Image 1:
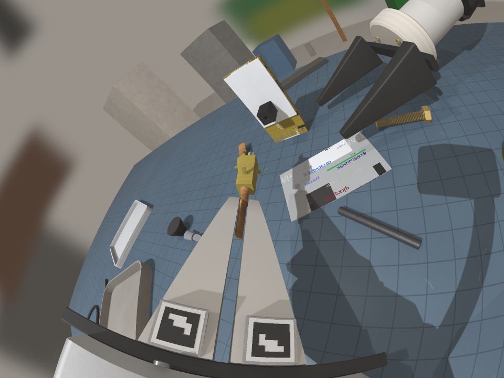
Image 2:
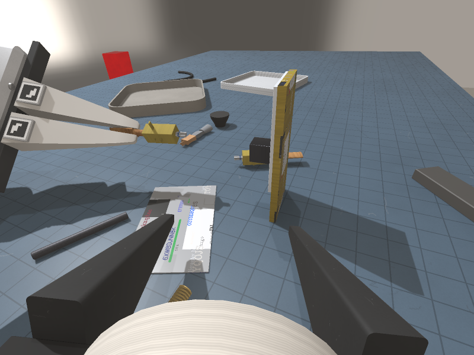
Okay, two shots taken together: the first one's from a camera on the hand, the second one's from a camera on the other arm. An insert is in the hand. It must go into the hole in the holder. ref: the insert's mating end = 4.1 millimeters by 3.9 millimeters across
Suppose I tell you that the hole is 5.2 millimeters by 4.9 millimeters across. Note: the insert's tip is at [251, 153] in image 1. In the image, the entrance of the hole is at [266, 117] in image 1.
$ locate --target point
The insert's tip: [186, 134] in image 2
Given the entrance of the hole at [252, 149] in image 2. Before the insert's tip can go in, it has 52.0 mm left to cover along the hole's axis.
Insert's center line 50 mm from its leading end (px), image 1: [242, 212]
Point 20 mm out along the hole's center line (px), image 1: [262, 131]
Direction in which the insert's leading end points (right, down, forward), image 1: [0.10, -0.80, 0.60]
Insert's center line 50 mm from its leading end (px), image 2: [128, 132]
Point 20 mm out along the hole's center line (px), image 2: [225, 146]
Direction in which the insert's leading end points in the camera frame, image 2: [0.97, 0.08, -0.24]
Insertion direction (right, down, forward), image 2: [0.94, 0.15, -0.31]
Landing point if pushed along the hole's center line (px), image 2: [252, 142]
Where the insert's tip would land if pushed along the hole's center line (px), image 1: [262, 113]
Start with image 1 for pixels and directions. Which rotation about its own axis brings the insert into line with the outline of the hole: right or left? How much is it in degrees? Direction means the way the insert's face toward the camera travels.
Unclear from this view: probably between 40° left and 25° right. I'd look again from closer, or from another side.
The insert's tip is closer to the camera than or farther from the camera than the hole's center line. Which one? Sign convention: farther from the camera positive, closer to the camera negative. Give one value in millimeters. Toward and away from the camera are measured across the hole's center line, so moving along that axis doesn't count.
-4
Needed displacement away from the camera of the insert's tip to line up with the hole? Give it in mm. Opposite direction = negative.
4
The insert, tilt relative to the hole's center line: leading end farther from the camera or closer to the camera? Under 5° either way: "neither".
neither
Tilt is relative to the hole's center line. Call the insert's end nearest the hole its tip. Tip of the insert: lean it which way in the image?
Right
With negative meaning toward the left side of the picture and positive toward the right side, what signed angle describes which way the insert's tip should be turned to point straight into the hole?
+5°
